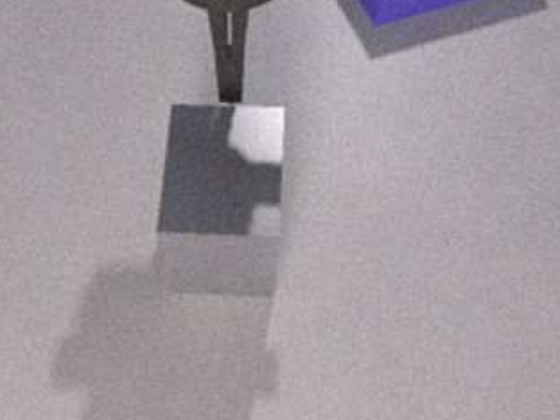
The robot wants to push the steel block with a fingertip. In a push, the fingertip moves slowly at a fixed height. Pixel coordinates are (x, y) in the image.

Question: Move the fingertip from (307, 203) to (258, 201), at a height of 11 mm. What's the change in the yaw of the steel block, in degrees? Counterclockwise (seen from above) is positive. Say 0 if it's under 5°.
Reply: 12

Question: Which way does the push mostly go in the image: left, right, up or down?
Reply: left
